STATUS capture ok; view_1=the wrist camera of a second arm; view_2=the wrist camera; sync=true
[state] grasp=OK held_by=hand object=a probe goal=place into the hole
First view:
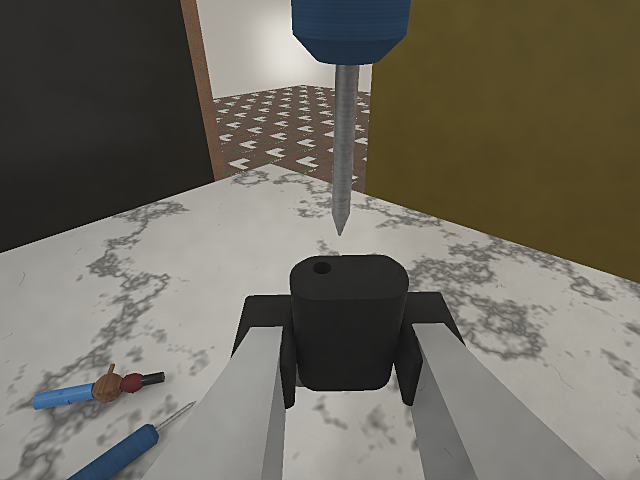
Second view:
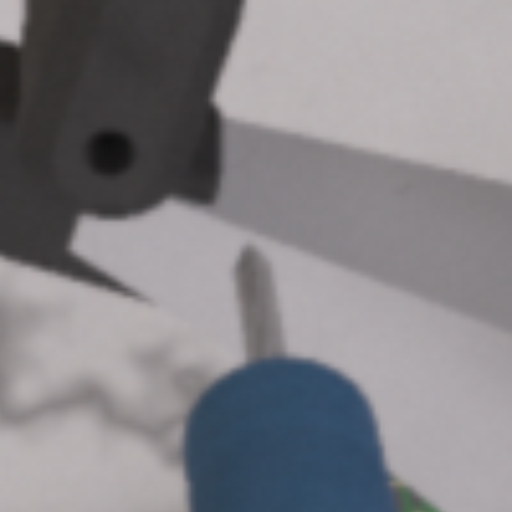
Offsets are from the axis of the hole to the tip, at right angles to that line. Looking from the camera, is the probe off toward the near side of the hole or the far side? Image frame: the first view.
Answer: Near side
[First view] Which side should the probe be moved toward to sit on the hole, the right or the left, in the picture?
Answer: left
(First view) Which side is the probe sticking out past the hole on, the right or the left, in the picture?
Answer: right
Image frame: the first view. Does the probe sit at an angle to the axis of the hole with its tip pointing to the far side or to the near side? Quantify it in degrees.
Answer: 1 degree to the far side
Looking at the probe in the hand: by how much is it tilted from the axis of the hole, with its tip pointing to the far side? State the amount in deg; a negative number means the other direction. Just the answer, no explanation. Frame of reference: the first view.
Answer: 1
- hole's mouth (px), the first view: x=322, y=267
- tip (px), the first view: x=339, y=235
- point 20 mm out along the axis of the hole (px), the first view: x=320, y=151
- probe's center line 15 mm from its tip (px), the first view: x=345, y=113
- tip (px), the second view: x=248, y=244
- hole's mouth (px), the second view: x=109, y=153
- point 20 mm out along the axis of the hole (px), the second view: x=115, y=314
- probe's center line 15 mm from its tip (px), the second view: x=269, y=375
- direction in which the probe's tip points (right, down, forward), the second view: [-0.02, -0.45, 0.89]
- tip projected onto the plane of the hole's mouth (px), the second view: x=237, y=153
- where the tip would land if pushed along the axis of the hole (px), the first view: x=337, y=300
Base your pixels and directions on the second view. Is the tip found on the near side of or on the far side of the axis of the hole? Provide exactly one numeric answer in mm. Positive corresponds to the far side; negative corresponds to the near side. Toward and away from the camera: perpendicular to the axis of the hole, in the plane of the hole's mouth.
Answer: 0.7
